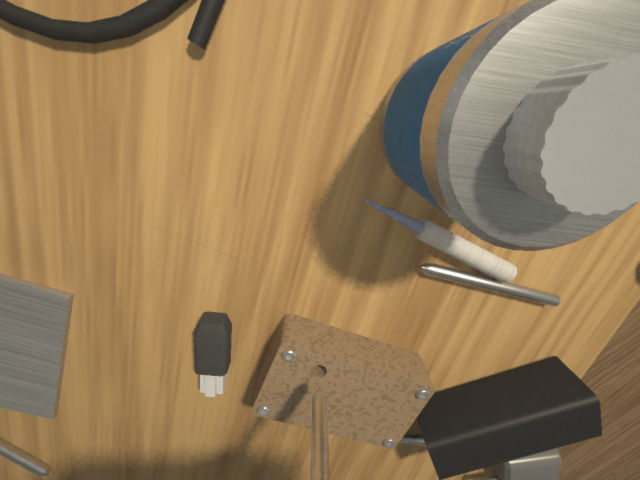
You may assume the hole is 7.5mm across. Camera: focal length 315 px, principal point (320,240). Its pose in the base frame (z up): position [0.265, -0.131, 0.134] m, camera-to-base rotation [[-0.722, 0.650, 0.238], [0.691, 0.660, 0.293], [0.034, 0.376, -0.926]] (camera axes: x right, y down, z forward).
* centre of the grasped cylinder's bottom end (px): (319,390)
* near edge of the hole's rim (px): (318,365)
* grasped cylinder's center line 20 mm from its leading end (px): (319,439)
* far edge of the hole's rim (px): (319,377)
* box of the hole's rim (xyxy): [310, 365, 327, 377]
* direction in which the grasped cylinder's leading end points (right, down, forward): [0.00, -0.45, 0.89]
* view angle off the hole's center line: 45°
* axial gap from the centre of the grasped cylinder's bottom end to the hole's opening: 14 mm
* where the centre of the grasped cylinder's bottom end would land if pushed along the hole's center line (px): (318,364)
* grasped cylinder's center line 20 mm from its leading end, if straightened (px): (321,436)
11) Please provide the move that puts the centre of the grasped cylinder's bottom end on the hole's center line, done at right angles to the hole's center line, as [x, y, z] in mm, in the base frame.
[2.7, 2.9, 0.0]
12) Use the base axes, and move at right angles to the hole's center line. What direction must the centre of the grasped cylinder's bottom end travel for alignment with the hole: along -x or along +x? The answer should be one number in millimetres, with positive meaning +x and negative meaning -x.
3
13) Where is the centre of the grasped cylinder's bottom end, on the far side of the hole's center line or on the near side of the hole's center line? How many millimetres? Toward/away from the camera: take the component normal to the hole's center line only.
4 mm to the near side
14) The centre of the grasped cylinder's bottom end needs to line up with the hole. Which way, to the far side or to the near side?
far side
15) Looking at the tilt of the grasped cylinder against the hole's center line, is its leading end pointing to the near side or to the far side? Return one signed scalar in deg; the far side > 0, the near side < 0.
-5
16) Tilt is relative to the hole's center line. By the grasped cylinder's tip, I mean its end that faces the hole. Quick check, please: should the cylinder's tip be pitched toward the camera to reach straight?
No
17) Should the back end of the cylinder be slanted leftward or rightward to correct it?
It should be slanted rightward.
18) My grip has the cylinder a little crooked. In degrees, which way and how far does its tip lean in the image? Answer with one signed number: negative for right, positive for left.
-2°
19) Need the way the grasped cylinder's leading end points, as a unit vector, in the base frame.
[-0.08, -0.04, -1.00]
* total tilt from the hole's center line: 5°
